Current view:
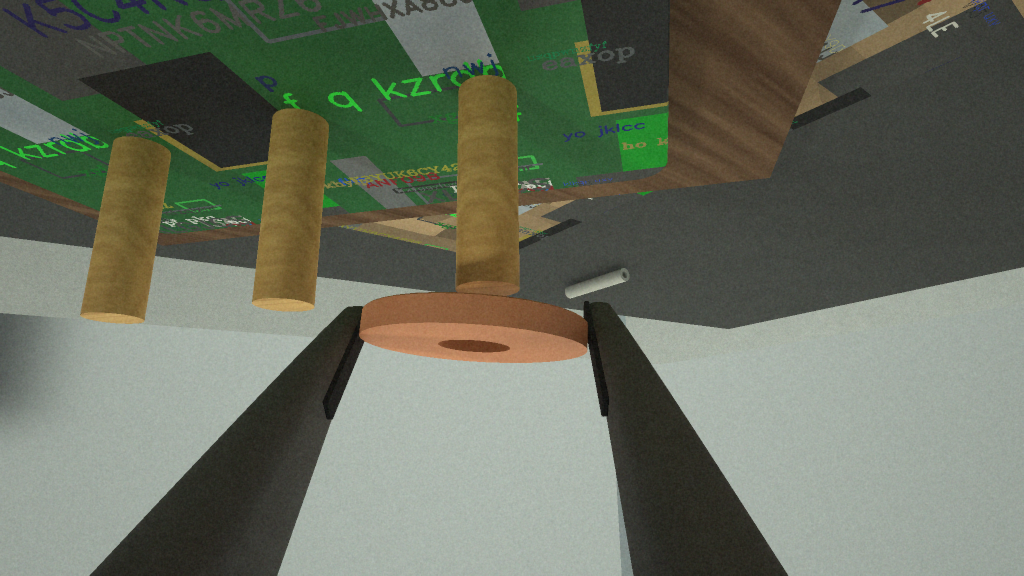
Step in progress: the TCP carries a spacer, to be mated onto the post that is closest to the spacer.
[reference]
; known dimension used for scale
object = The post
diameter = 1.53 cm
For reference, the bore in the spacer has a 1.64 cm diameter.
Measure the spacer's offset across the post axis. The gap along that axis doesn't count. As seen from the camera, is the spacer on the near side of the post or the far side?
near
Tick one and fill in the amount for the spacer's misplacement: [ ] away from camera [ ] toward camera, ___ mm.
Toward camera, 3.0 mm
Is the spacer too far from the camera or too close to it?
Too close to the camera, by 3.0 mm.
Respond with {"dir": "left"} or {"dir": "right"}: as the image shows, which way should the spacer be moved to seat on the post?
{"dir": "right"}
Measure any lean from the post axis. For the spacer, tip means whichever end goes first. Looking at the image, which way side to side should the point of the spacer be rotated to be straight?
Left
